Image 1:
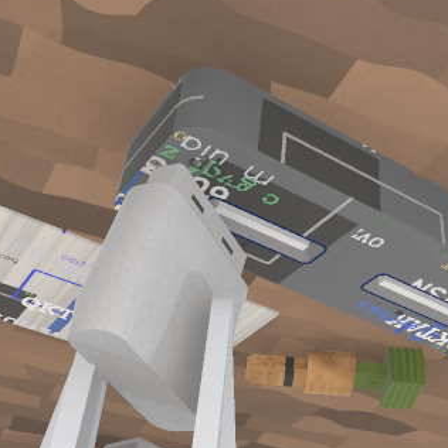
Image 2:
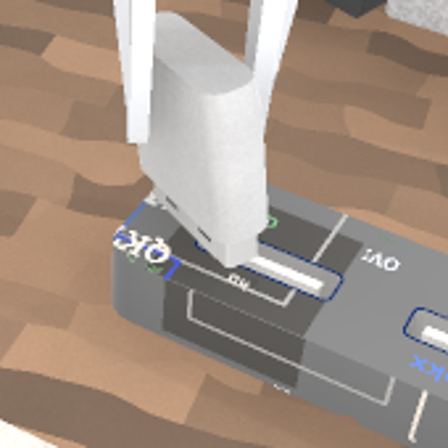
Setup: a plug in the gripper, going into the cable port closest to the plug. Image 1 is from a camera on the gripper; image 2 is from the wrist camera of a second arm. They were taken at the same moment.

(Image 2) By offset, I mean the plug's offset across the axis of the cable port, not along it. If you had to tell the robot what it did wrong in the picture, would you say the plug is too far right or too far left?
I'd say it's too far left.
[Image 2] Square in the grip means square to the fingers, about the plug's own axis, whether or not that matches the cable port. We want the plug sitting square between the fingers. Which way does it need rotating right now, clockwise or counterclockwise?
It needs rotating clockwise, by 26.3°.
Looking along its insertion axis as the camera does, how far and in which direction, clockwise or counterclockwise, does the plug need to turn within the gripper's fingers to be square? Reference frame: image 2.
It needs to turn 26.3° clockwise in the fingers.
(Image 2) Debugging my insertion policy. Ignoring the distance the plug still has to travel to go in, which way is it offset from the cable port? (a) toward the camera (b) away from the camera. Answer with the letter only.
b
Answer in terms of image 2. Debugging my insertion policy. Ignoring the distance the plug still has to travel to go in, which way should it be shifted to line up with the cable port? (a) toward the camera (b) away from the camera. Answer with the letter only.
a
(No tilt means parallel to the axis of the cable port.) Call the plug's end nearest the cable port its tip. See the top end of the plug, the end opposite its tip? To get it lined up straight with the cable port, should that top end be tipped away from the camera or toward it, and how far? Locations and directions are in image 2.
Toward the camera, 2.7 degrees.
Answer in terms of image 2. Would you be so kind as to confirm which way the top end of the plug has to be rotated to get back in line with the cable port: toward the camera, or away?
Toward
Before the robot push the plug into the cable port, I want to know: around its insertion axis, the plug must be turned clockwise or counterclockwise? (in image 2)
Counterclockwise
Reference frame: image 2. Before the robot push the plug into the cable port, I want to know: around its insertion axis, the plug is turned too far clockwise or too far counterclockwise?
Too far clockwise
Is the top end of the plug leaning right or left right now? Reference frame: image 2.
Left
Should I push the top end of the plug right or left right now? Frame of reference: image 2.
Right
